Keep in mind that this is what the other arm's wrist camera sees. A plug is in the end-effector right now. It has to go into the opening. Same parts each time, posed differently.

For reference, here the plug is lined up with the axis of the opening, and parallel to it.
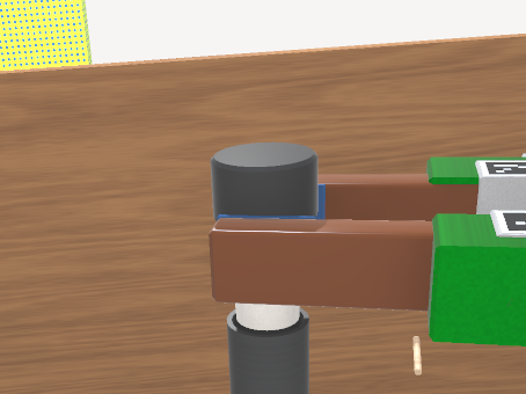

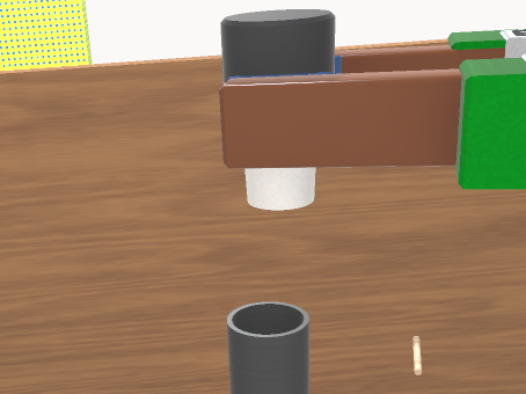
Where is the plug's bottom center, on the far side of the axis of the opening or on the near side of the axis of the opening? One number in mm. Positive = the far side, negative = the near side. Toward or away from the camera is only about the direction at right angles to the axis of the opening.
2.9
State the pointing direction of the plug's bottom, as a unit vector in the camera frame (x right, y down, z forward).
[0.06, 0.90, 0.44]
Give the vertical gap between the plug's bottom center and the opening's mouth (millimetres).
33.7

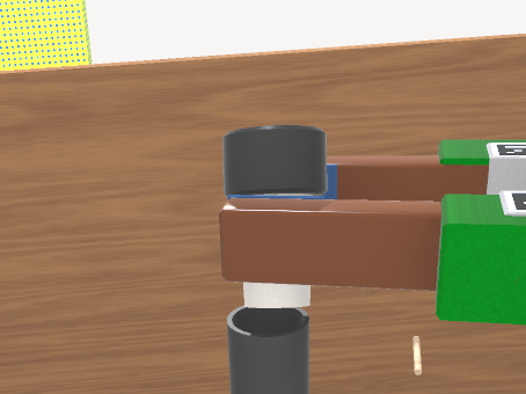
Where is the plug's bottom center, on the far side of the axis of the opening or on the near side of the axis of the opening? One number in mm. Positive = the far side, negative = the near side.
-5.6
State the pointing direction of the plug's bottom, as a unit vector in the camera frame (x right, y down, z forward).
[0.03, 1.00, 0.08]
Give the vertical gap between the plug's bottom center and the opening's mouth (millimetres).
6.5
